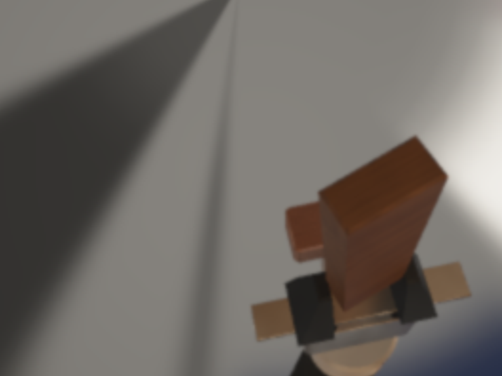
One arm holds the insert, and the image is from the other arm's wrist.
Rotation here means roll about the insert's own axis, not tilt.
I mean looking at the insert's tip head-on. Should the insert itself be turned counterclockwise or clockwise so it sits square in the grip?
Clockwise
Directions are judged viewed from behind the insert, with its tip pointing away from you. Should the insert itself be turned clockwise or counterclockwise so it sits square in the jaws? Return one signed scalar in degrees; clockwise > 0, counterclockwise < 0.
-18
